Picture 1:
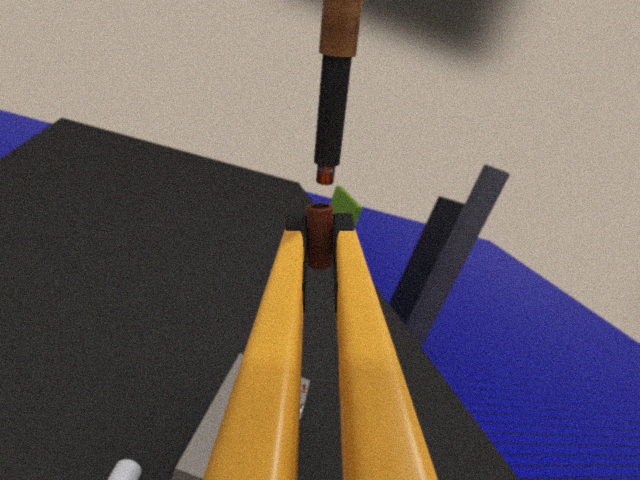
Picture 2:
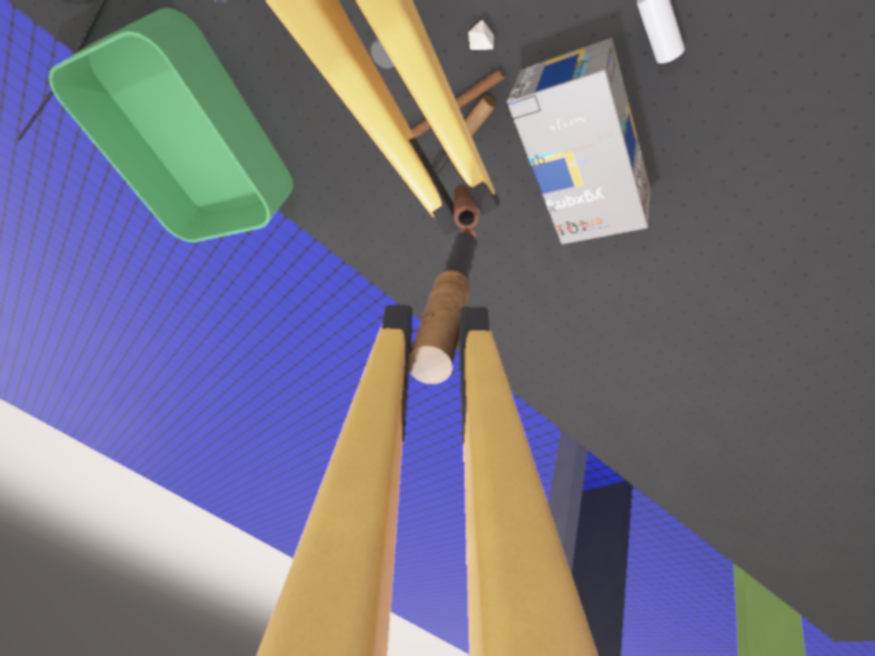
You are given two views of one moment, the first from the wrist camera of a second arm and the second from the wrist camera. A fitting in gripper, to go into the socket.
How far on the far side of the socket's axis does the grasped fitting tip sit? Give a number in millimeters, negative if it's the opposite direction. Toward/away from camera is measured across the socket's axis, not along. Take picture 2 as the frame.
3
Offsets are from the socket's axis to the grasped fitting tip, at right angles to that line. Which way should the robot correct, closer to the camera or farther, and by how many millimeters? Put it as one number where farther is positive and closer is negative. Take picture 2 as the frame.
-3 mm
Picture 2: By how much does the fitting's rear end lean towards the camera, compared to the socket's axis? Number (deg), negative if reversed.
5
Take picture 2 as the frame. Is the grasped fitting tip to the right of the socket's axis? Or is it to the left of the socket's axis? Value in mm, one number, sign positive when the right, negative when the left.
0
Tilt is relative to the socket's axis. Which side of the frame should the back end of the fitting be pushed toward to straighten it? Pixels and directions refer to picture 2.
Right
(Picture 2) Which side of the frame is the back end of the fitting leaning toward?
Left
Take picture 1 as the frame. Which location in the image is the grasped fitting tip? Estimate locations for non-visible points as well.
(324, 182)
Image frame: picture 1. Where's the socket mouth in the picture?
(320, 206)
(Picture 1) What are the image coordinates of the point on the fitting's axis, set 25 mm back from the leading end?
(331, 113)
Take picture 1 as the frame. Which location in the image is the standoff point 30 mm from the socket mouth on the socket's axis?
(320, 122)
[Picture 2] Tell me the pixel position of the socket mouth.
(466, 218)
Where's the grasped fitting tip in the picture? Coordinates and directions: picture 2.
(467, 235)
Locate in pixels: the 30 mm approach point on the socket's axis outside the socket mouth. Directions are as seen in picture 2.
(469, 254)
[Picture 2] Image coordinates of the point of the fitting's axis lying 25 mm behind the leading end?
(459, 263)
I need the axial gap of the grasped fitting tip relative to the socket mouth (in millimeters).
8
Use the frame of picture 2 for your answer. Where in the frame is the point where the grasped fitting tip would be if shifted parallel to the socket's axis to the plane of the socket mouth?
(466, 225)
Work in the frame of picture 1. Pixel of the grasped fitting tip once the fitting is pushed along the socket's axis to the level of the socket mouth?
(324, 203)
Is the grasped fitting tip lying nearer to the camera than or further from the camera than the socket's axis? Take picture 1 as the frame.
Further
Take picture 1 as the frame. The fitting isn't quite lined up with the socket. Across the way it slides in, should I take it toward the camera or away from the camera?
toward
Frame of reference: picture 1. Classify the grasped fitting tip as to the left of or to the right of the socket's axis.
Right
